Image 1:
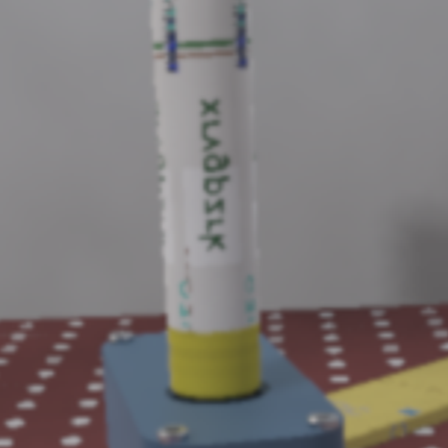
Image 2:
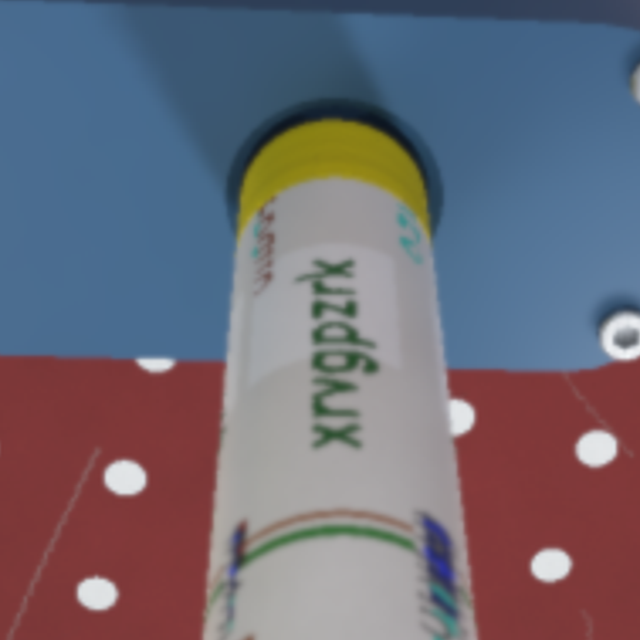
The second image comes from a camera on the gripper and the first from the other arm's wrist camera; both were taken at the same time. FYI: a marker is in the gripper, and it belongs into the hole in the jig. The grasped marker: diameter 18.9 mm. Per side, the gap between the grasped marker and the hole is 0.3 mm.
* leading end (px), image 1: (216, 389)
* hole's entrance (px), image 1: (217, 389)
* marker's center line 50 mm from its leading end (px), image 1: (206, 147)
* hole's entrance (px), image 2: (334, 199)
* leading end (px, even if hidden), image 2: (333, 201)
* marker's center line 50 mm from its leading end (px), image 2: (337, 477)
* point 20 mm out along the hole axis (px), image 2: (336, 292)
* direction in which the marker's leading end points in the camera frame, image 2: [-0.03, -0.50, 0.86]
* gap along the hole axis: 0.2 mm
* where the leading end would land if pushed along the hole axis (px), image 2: (333, 201)
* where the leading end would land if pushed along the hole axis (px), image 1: (216, 389)
